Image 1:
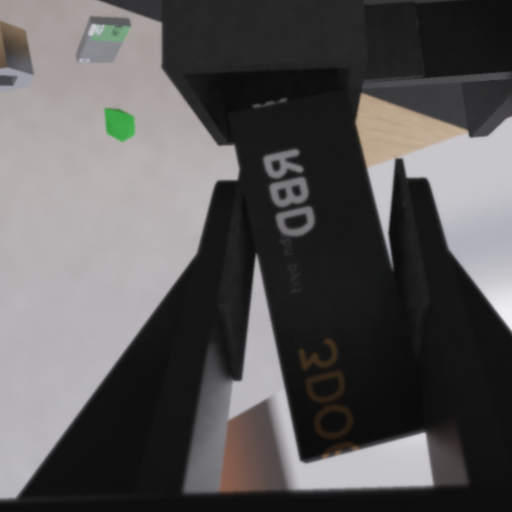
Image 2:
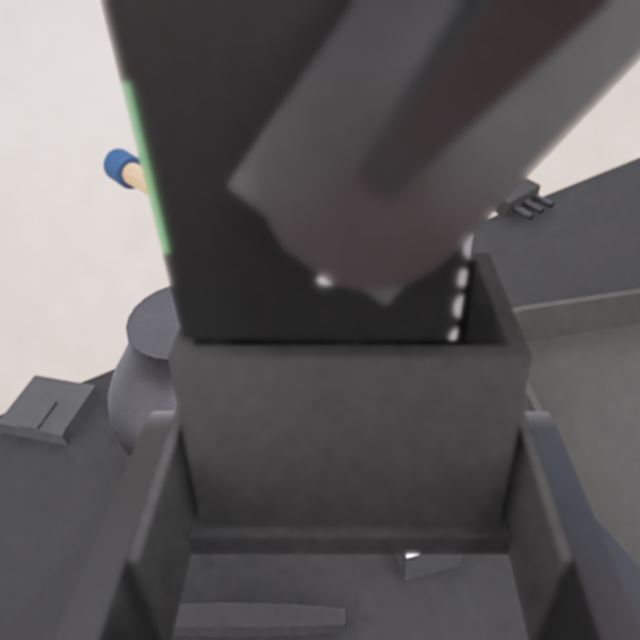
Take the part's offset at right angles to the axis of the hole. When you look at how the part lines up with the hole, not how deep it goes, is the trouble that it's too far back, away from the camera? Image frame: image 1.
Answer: Yes
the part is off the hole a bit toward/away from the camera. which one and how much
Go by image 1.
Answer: away, 3.1 mm
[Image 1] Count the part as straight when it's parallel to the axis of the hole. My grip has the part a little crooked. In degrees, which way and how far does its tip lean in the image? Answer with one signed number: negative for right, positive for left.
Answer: 10°
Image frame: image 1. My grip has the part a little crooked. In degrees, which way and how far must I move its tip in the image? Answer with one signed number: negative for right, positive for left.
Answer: -10°
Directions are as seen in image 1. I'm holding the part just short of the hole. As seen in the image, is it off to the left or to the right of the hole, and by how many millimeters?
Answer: To the right, 2.3 mm
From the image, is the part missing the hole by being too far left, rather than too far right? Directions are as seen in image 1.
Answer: No
